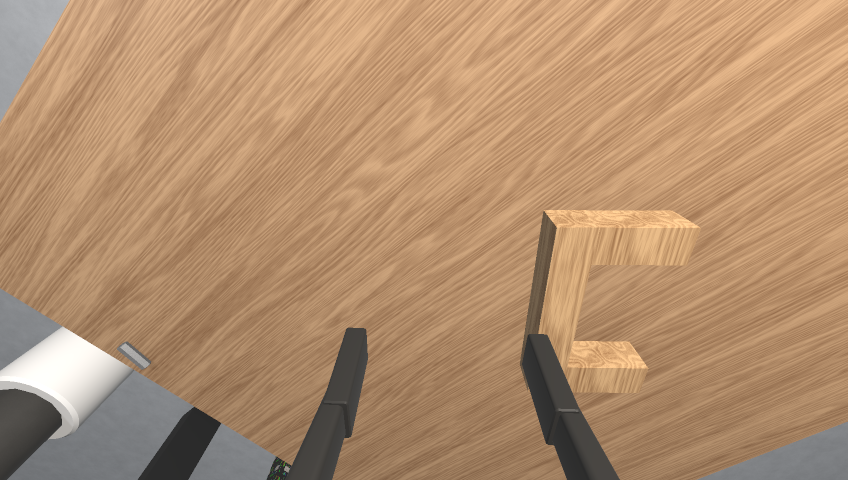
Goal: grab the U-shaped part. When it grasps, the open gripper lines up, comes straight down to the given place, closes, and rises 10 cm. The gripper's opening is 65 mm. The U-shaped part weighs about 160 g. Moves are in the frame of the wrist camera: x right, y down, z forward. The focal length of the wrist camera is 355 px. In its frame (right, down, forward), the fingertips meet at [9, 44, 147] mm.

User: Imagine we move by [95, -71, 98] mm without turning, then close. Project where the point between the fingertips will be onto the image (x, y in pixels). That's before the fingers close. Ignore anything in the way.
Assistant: [574, 200]

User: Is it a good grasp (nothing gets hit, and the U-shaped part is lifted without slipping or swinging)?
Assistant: No

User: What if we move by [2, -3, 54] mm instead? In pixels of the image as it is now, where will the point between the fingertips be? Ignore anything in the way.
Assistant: [444, 313]

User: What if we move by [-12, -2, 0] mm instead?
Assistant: [417, 341]

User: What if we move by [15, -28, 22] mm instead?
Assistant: [474, 273]

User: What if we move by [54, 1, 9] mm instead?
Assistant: [568, 343]

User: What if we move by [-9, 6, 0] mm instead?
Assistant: [423, 360]

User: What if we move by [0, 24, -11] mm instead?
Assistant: [447, 418]

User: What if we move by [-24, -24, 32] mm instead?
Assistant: [394, 280]

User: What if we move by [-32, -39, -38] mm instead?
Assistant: [350, 255]
